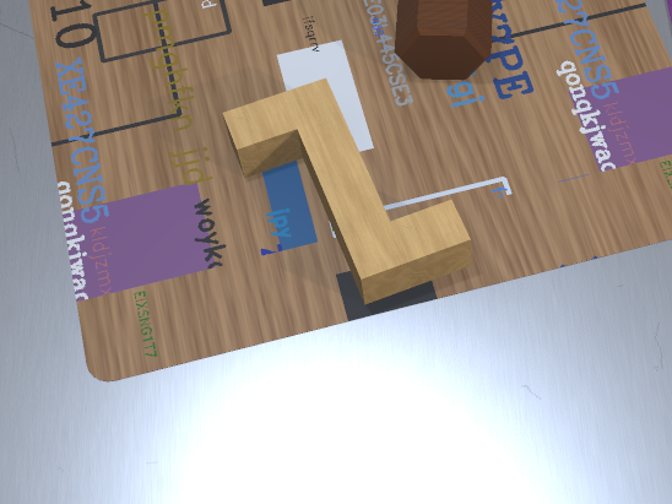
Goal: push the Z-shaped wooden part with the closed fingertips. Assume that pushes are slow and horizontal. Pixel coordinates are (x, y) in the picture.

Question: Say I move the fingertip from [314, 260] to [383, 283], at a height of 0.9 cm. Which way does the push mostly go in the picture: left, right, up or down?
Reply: right

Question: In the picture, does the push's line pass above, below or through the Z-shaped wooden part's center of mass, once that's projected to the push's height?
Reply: Below it

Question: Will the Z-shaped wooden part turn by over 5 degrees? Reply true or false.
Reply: true
